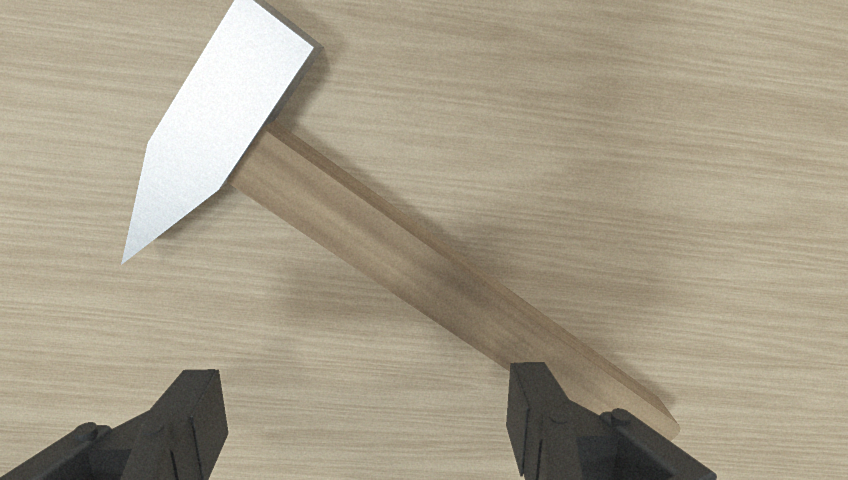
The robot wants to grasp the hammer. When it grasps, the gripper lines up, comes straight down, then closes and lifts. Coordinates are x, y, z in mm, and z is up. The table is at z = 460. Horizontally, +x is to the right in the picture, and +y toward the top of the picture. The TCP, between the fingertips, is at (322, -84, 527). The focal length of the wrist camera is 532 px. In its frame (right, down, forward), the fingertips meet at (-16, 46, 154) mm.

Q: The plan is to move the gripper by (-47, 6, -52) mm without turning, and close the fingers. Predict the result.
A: A finger hits the hammer on the way in.

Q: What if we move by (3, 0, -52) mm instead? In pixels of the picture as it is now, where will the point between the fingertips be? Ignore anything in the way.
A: (382, 312)

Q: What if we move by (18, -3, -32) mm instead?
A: (425, 346)

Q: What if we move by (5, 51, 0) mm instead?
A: (378, 231)
